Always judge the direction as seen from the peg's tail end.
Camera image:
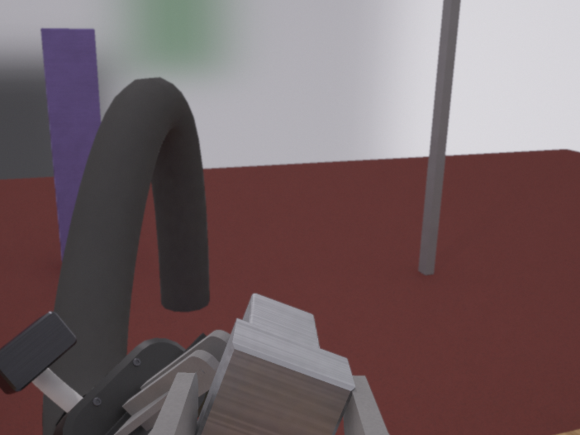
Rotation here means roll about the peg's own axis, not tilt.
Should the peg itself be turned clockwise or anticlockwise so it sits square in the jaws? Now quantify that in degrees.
anticlockwise, 20 degrees
